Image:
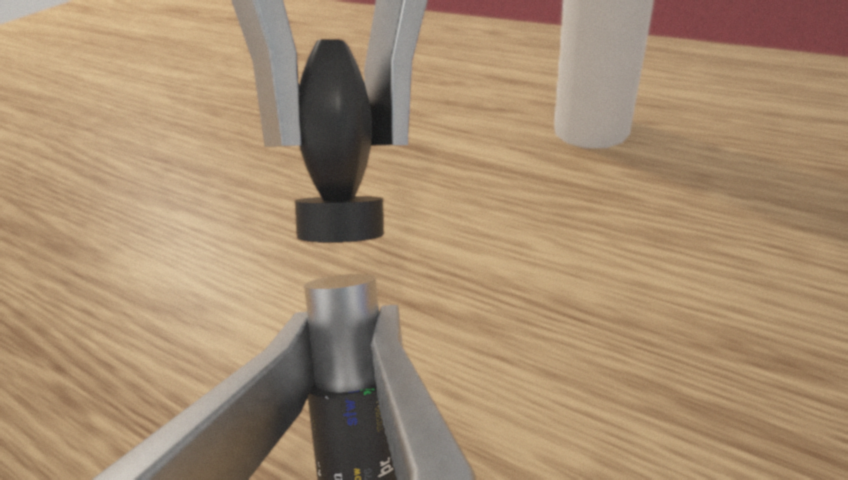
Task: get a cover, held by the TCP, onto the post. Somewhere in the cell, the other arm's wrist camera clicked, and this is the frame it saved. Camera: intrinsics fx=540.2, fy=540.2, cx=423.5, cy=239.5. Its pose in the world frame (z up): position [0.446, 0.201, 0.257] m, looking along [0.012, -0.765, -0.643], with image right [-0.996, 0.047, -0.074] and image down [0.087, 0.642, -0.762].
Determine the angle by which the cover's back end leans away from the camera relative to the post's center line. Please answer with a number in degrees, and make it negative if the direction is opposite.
-3
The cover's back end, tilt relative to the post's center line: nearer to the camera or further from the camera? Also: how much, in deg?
nearer, 3°
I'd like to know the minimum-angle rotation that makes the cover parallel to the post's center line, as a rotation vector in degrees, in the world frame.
[2, 4, 2]
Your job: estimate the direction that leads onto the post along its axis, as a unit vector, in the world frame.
[0.00, 0.55, -0.84]
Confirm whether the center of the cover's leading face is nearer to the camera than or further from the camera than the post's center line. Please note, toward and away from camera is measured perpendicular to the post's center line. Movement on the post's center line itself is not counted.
further
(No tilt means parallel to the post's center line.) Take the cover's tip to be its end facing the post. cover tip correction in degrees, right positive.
4
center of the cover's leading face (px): x=340, y=236
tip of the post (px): x=340, y=280
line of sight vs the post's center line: 80°
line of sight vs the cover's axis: 82°
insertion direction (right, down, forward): [0.09, 0.99, 0.12]
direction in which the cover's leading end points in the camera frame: [0.01, 0.99, 0.16]
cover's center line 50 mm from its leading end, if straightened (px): x=322, y=62
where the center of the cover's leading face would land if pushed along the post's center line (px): x=345, y=275
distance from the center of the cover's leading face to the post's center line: 0.0083 m
